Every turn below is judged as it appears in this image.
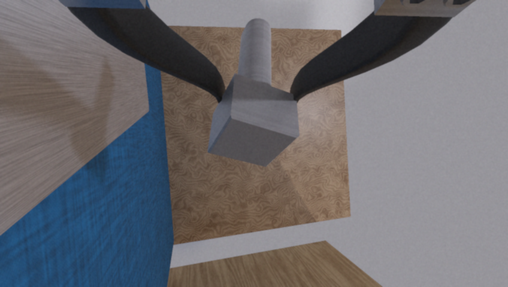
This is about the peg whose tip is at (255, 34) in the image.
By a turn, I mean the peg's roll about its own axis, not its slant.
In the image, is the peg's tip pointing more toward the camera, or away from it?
Away

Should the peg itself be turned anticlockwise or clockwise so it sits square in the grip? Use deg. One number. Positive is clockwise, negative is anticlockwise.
-24
